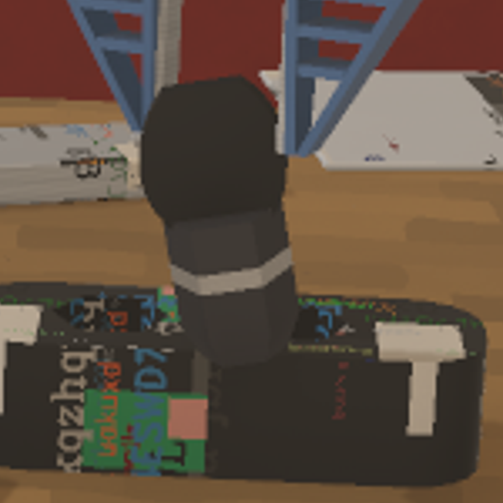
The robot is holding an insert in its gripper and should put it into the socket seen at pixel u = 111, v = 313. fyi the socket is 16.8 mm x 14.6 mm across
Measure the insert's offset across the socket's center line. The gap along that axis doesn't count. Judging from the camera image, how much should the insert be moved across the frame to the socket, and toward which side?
18.8 mm toward the left
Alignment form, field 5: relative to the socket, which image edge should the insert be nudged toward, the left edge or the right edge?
Left edge
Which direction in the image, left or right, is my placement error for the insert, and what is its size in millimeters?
Right, 18.8 mm
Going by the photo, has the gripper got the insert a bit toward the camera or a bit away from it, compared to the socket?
A bit toward the camera, 16.8 mm.
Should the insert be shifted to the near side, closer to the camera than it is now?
No
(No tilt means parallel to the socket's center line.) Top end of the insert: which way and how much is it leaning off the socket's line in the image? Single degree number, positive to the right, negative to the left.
-12°
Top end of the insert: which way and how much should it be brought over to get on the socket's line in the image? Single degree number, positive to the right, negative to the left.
12°
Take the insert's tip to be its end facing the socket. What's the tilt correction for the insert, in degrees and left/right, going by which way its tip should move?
12° left
